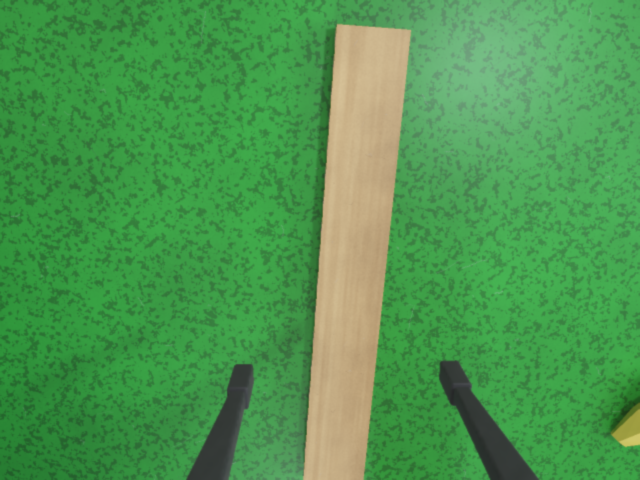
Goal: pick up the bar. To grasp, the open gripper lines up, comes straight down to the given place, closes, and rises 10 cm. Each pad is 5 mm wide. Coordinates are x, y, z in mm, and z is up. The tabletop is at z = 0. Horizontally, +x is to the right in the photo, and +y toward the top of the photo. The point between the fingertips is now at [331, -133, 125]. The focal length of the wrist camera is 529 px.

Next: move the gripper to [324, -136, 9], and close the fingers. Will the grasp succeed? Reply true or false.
false

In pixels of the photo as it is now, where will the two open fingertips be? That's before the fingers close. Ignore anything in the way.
[264, 277] and [379, 275]
